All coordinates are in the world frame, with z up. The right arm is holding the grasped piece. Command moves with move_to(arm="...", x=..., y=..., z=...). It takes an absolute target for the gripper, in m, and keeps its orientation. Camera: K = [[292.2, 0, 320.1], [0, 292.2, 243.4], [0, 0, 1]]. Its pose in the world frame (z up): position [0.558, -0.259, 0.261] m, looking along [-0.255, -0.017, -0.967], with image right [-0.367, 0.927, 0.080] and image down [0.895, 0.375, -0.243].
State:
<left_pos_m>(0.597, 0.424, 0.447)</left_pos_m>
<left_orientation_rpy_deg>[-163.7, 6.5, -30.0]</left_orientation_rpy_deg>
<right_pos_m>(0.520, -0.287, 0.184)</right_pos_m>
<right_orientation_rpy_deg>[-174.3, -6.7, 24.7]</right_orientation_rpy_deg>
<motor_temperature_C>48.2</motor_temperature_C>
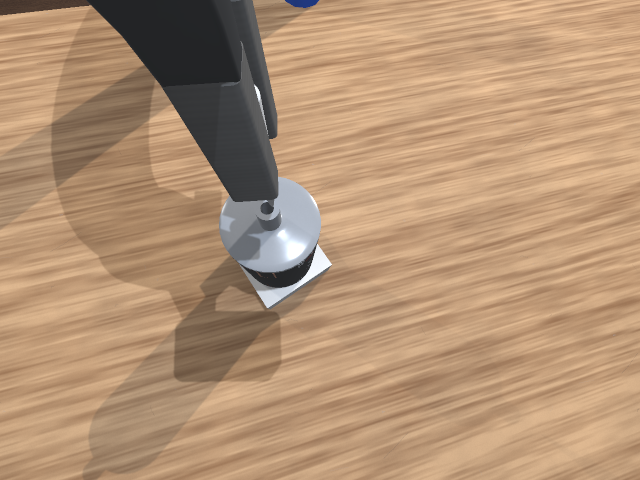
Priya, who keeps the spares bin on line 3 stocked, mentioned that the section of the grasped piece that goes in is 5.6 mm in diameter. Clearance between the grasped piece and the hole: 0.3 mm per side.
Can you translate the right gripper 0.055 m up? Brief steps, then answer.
Now at (0.520, -0.287, 0.184)
Move by (0.000, 0.000, 0.055)
x: 0.520 + 0.000 = 0.520
y: -0.287 + 0.000 = -0.287
z: 0.184 + 0.055 = 0.239
So: move_to(arm="right", x=0.520, y=-0.287, z=0.239)
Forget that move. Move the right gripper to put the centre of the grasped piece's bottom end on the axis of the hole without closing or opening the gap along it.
move_to(arm="right", x=0.519, y=-0.291, z=0.184)
